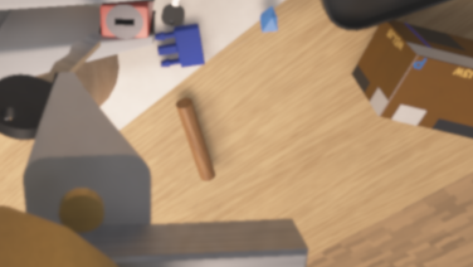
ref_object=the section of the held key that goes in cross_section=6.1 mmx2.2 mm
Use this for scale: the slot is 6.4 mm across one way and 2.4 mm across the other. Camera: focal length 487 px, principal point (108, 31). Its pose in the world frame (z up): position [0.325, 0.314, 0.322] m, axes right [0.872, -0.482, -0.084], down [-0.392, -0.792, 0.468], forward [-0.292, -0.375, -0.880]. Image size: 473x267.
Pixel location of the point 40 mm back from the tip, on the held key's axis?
(20, 107)
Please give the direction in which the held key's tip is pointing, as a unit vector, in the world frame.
[0.31, -0.18, -0.94]
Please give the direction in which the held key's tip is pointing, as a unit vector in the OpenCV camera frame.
[0.43, -0.42, 0.80]
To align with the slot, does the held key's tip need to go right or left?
right
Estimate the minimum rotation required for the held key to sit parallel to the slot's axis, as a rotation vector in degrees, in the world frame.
[8, 14, 0]
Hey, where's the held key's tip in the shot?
(96, 35)
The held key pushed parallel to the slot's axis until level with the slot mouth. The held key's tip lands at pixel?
(100, 23)
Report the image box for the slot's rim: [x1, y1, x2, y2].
[114, 18, 134, 25]
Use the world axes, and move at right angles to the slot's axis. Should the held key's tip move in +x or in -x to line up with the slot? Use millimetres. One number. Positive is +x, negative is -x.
+7.1
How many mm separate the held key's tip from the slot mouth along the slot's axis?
8.5 mm
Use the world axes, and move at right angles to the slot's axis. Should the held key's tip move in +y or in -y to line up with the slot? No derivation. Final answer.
-y
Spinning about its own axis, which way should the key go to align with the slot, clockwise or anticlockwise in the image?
It should go anticlockwise.
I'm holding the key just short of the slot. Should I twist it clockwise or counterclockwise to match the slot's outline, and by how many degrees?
Counterclockwise, 9 degrees.
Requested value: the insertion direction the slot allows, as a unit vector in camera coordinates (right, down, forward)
[0.16, -0.47, 0.87]
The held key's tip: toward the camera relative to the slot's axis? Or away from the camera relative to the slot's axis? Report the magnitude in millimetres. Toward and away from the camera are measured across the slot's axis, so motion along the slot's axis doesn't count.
away, 3.1 mm
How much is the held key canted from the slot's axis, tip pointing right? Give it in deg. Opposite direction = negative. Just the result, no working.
+16
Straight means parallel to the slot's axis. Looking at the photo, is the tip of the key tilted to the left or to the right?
To the right.
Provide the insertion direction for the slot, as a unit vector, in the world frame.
[0.07, -0.03, -1.00]
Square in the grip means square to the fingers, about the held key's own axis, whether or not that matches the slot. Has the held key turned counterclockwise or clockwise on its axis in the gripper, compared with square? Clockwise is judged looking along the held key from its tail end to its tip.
clockwise
